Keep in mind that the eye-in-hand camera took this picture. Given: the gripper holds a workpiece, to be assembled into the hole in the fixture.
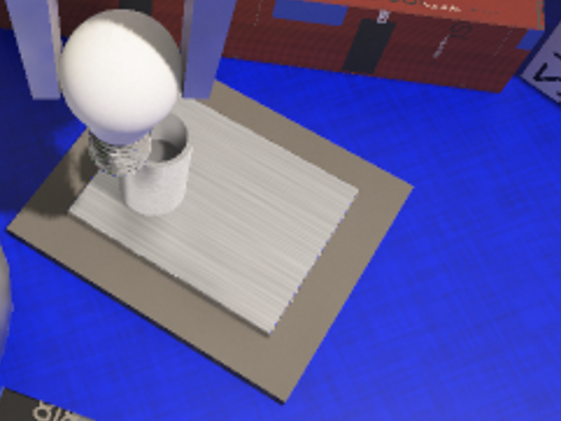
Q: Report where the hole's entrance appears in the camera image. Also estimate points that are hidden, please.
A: [157, 135]
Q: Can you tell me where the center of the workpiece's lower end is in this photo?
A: [119, 150]
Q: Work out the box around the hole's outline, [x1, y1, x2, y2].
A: [126, 109, 187, 162]
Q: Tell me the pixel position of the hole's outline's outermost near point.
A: [156, 162]
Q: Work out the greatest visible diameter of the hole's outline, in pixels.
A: 62
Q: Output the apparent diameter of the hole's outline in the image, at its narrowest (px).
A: 52
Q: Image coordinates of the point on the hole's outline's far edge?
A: [158, 109]
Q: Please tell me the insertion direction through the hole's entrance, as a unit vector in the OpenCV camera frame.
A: [-0.01, 0.40, 0.91]
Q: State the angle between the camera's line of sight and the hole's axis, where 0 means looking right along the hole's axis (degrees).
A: 32.1
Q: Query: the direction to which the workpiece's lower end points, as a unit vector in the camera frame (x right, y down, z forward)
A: [-0.01, 0.39, 0.92]
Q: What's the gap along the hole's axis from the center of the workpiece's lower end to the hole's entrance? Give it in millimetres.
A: 15.6 mm
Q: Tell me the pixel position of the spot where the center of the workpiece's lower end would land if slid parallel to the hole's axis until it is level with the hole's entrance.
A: [119, 184]
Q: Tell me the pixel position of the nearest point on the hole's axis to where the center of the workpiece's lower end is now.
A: [160, 99]
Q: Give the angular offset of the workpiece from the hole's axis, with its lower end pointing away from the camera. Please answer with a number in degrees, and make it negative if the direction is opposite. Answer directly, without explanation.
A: +0.9
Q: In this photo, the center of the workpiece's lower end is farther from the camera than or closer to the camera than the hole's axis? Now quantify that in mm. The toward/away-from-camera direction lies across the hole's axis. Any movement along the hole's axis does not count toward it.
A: 14.1 mm closer
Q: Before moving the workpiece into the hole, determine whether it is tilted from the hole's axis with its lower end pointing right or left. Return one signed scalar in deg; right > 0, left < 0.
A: -0.4
